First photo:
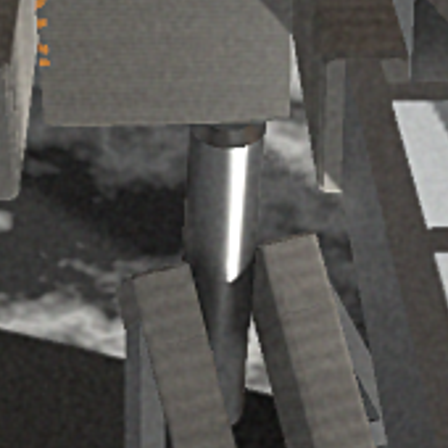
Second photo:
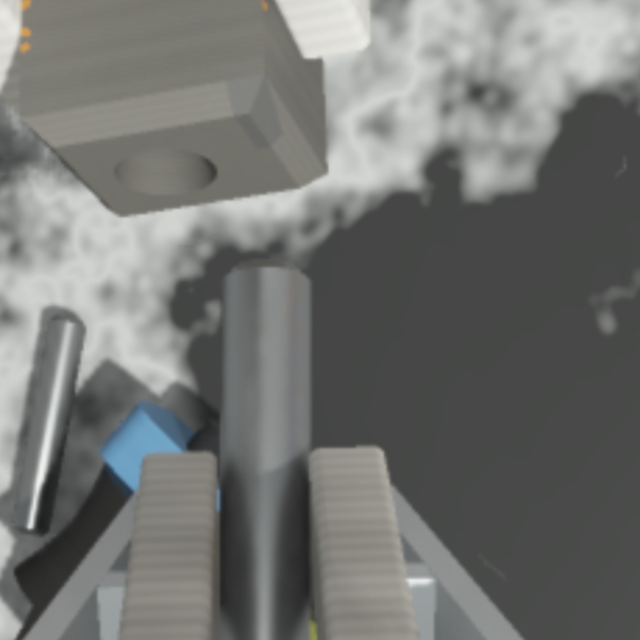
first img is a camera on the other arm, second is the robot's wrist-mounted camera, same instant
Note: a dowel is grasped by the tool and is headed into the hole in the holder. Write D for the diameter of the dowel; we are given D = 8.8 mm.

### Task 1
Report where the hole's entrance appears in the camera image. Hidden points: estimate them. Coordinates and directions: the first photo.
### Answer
(150, 74)
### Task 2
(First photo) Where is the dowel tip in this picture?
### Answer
(228, 113)
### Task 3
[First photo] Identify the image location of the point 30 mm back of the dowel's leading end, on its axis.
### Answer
(216, 301)
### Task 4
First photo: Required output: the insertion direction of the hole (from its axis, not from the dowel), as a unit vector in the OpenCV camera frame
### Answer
[-0.01, -0.86, -0.50]
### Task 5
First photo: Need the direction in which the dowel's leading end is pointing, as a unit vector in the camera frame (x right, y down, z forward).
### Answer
[0.03, -0.84, -0.54]
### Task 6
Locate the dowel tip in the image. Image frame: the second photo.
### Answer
(266, 268)
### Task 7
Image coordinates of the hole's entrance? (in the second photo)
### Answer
(165, 172)
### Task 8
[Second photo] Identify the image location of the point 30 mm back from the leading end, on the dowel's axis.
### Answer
(264, 566)
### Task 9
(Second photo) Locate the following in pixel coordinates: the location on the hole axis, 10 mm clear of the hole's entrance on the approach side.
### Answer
(167, 266)
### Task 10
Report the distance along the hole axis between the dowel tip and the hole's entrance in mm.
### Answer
9.5 mm
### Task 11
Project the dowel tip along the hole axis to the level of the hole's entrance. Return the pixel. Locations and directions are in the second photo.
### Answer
(263, 181)
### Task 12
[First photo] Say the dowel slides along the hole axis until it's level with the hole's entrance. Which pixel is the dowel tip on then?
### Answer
(228, 44)
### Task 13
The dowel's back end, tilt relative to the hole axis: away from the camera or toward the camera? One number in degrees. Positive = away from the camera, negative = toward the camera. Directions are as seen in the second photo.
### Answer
3
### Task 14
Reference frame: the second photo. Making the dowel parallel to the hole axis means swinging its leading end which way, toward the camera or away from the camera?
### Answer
away
